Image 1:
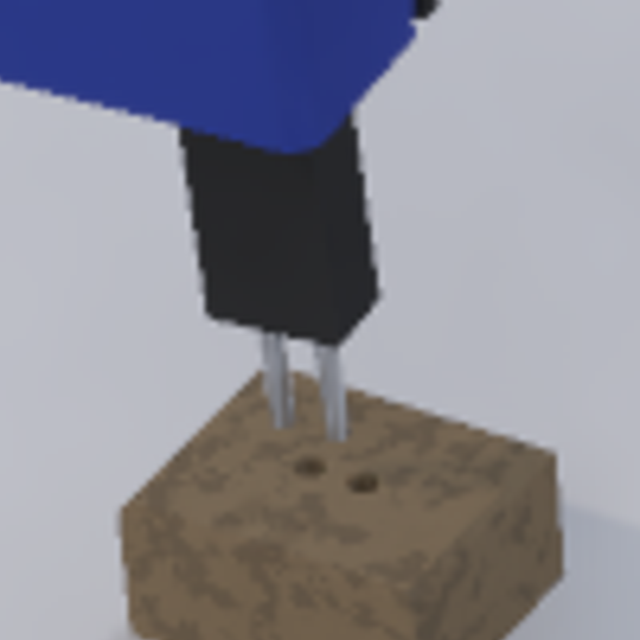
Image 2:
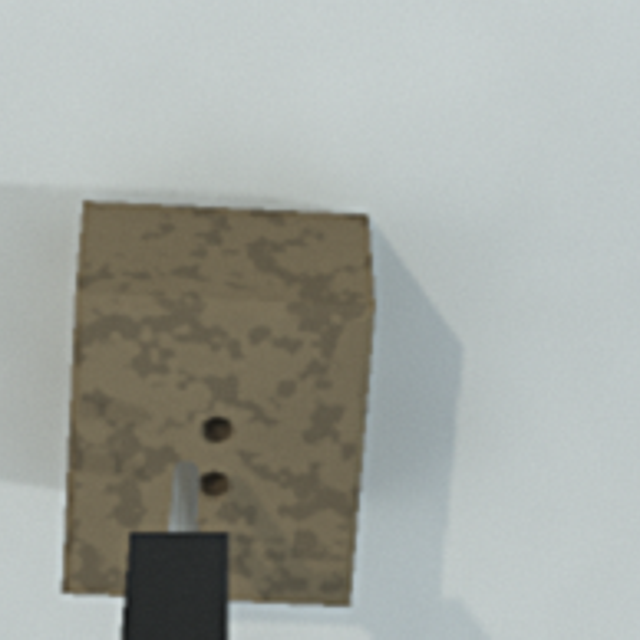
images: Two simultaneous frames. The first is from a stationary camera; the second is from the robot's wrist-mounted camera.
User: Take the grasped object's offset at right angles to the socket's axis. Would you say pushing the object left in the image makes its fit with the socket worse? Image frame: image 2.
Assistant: Yes
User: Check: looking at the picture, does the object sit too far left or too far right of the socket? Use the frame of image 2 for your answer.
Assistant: Too far left
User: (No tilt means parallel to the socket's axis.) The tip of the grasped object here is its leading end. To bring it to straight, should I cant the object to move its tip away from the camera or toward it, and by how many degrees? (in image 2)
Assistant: Tip toward the camera, 2°
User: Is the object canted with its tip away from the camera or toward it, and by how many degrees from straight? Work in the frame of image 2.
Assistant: Tip away from the camera, 2°
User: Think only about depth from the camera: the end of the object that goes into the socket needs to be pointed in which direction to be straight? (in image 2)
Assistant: Toward the camera
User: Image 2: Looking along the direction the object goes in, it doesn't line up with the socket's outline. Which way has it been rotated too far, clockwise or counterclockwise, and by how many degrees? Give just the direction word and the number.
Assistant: counterclockwise 4
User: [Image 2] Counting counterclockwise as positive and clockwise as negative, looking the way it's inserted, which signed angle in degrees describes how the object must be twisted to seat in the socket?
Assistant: -4°
